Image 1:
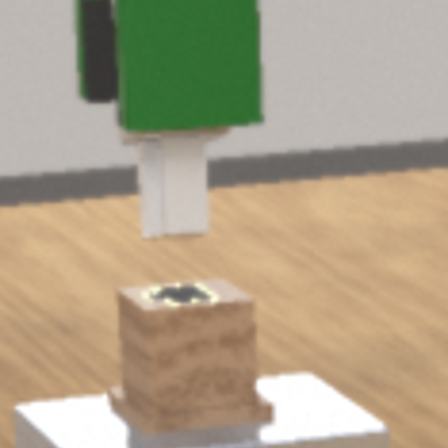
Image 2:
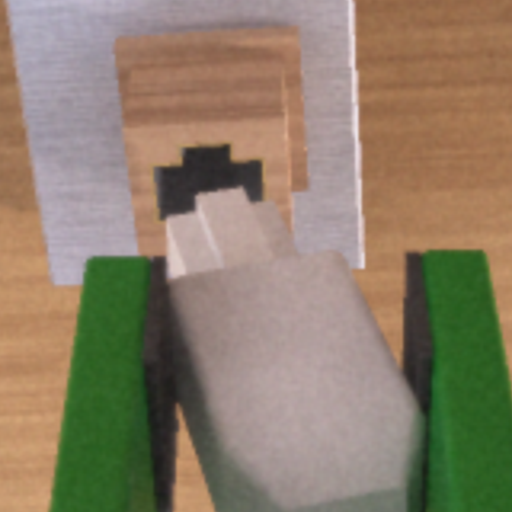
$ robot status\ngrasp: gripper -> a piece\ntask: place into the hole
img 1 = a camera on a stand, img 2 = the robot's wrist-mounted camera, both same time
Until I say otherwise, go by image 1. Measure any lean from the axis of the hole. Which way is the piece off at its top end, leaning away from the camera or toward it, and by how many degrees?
Away from the camera, 14.9°

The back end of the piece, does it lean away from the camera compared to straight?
Yes

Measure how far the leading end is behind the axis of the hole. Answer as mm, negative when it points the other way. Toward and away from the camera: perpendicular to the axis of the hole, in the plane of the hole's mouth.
+1.4
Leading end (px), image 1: (180, 237)
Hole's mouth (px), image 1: (185, 294)
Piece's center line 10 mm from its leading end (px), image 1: (177, 171)
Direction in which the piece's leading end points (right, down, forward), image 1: [0.05, 1.00, 0.00]
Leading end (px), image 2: (220, 232)
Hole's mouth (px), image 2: (209, 190)
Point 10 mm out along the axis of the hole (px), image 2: (206, 239)
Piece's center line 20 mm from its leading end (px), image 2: (268, 348)
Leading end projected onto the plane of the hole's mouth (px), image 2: (222, 190)
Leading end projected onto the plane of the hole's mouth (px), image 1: (183, 292)

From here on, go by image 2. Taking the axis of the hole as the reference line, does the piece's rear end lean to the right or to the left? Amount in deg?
Right, 14.8 degrees

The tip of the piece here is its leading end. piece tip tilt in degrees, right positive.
-14.8
